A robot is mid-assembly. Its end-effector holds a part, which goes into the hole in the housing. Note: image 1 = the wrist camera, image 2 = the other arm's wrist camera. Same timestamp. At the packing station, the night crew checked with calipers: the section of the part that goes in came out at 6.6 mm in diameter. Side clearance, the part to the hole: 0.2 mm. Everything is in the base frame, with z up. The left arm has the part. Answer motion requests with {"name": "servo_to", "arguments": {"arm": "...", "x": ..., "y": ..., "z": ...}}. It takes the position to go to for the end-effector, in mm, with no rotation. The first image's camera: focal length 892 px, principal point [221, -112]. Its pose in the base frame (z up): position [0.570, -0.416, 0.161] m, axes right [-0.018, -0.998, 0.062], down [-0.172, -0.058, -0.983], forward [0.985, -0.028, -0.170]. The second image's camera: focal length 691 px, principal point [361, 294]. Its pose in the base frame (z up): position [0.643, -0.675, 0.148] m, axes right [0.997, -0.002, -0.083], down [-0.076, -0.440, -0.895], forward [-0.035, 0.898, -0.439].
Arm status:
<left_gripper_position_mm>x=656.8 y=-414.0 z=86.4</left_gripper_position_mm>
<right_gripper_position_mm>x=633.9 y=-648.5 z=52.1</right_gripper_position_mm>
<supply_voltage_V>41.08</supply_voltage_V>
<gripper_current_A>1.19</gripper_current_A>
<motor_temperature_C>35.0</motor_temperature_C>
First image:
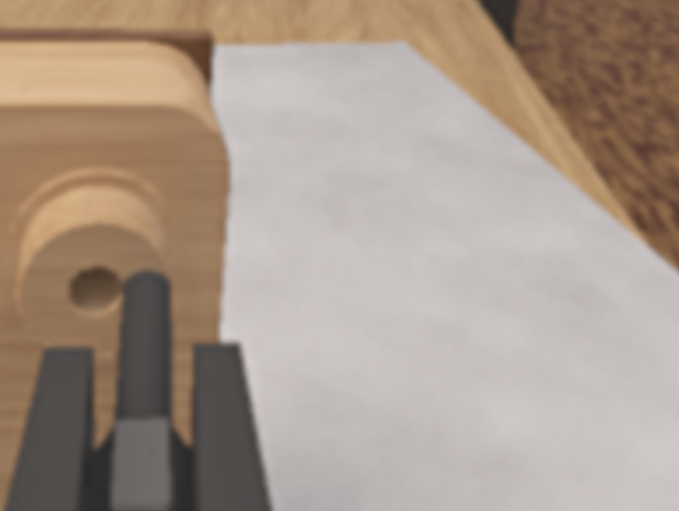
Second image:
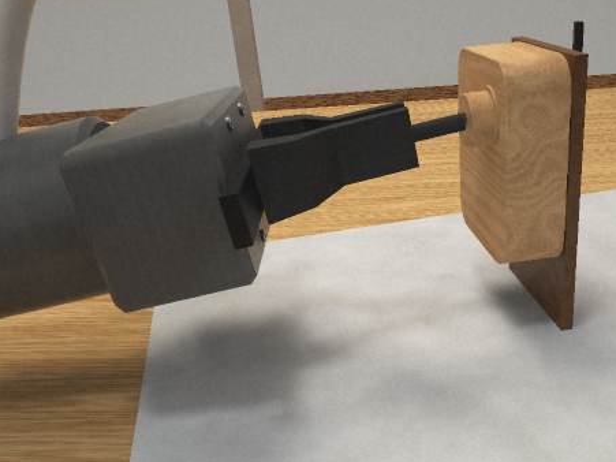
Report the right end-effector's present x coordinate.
633.9

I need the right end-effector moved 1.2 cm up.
{"name": "servo_to", "arguments": {"arm": "right", "x": 633.9, "y": -648.5, "z": 64.1}}

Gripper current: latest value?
1.19 A
